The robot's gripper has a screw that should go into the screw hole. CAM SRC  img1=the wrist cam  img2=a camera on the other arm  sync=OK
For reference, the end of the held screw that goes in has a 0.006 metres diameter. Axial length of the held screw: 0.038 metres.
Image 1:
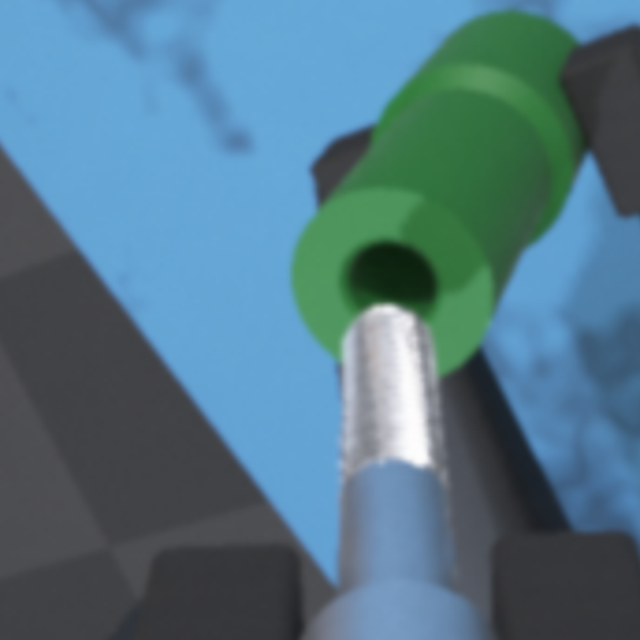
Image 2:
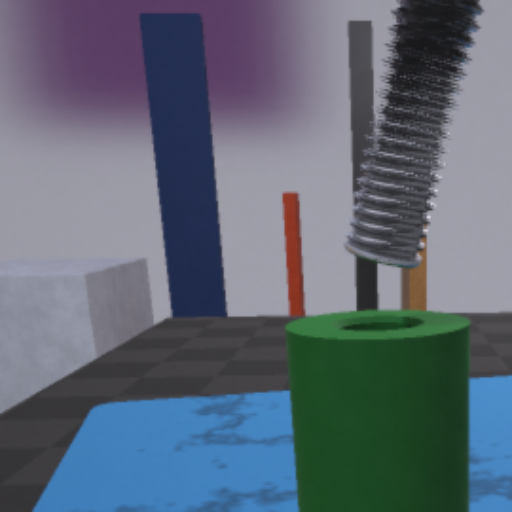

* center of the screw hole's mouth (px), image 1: (390, 287)
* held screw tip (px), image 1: (388, 345)
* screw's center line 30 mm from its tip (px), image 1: (398, 633)
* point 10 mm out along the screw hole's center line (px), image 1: (348, 352)
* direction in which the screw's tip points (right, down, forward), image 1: [-0.04, -0.34, 0.94]
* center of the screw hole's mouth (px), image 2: (377, 322)
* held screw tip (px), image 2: (381, 256)
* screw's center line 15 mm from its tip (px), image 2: (433, 30)
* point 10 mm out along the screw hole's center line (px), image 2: (373, 187)
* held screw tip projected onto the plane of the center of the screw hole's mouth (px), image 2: (384, 327)
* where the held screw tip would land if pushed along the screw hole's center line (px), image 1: (408, 312)
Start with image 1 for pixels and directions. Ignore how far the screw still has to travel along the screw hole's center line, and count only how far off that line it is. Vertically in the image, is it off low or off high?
Low
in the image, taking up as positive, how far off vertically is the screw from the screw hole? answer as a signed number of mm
-2 mm
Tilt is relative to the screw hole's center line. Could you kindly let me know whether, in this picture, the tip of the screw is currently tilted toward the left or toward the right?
The tip is tilted toward the left.
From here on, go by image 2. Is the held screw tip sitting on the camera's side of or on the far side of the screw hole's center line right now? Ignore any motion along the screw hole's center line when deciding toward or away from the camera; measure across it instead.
camera's side
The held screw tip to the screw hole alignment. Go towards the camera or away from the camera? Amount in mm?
away, 2 mm
